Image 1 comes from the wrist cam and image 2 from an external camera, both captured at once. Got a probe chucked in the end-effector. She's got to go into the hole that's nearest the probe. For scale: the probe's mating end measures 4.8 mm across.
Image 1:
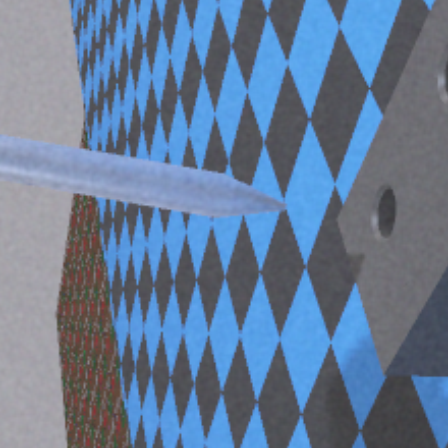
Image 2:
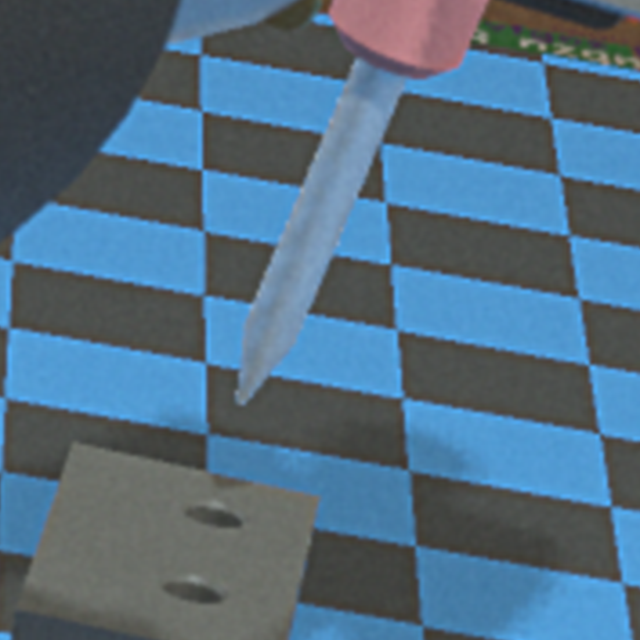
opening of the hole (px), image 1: (383, 213)
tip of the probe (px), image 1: (285, 207)
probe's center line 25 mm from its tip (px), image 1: (57, 167)
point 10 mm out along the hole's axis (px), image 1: (294, 209)
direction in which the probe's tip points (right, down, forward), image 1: [0.99, 0.17, 0.00]
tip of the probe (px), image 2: (240, 403)
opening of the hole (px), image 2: (214, 513)
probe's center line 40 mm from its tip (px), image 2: (405, 12)
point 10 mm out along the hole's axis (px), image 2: (235, 412)
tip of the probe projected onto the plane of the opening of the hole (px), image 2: (216, 514)
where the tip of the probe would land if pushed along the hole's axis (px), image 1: (383, 211)
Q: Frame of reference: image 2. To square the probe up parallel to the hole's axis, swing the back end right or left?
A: left
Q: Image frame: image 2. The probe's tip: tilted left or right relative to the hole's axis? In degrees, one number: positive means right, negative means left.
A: -10
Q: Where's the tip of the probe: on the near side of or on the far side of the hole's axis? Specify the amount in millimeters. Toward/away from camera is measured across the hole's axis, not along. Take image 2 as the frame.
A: near side, 0.1 mm
